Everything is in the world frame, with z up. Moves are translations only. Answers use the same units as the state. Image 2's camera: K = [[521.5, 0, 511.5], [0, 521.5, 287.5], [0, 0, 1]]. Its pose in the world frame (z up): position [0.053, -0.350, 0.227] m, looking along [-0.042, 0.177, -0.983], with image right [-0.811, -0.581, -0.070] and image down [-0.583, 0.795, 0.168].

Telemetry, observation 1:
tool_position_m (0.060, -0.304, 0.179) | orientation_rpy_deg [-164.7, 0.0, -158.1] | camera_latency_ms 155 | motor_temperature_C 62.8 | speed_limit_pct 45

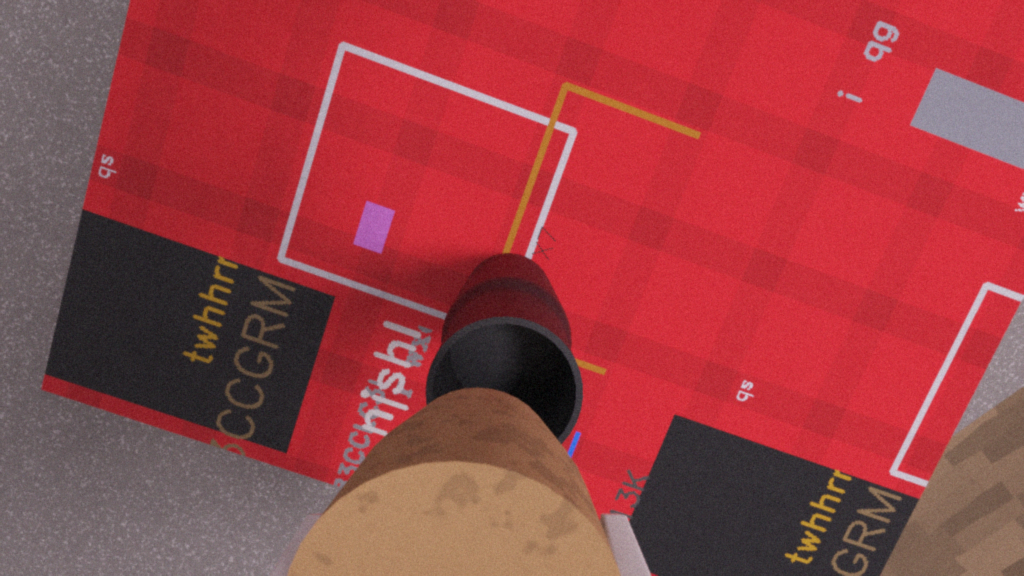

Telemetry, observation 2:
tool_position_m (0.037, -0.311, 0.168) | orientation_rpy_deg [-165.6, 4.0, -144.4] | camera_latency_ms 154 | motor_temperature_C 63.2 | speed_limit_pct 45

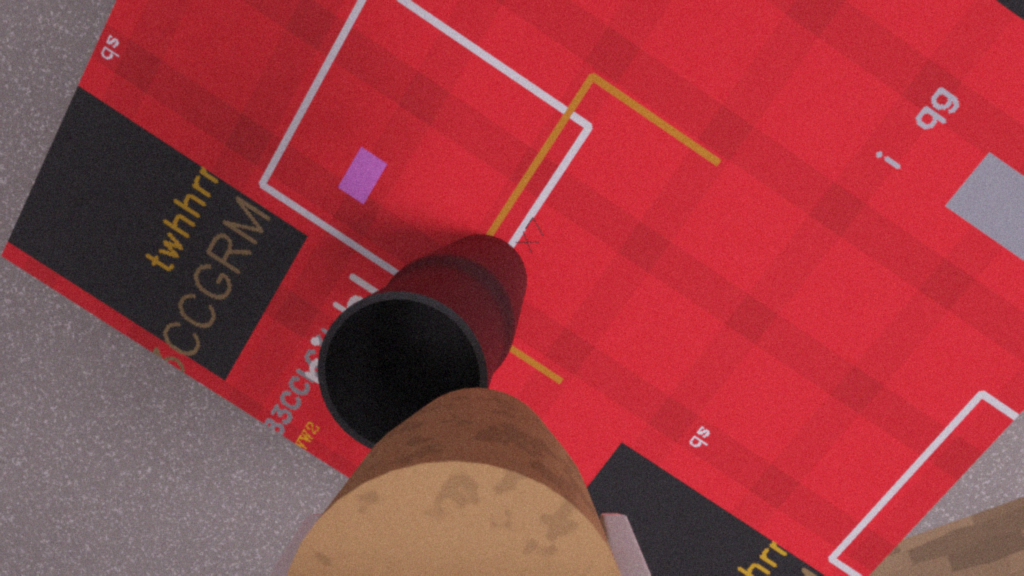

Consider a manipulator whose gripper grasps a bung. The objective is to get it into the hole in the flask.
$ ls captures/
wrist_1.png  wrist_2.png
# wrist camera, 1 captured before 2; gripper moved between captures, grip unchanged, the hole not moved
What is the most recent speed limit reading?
45%
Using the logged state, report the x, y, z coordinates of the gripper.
(0.037, -0.311, 0.168)
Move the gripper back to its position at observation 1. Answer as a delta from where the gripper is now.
(0.023, 0.007, 0.011)
